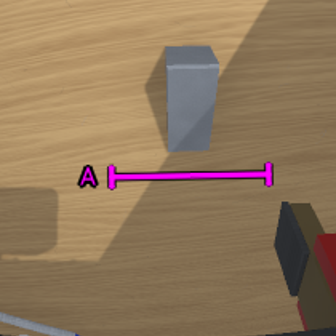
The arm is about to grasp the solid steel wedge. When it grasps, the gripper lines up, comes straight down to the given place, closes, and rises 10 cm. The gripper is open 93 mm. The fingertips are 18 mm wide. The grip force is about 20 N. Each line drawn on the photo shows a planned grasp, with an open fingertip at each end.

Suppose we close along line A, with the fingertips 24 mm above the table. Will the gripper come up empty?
Yes
